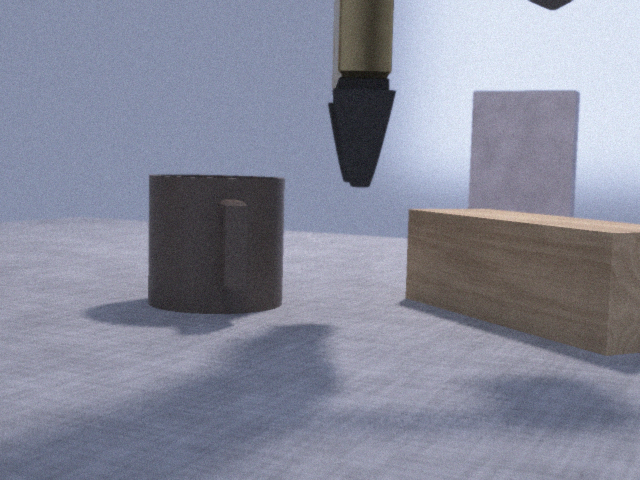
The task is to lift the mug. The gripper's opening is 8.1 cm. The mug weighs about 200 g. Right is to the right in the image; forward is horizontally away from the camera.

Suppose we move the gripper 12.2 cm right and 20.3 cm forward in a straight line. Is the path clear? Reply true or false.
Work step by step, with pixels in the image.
Path of the gripper's tip: [355, 184] to [504, 181]
Height above the table: 7.7 cm to 7.7 cm
Nothing is in the way.
Answer: true
